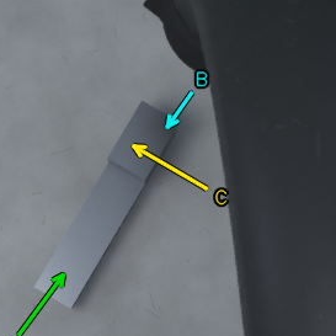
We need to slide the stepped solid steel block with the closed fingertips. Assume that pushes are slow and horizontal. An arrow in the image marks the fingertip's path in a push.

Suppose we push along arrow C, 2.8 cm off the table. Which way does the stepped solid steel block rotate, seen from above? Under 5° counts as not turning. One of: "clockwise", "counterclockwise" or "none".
counterclockwise
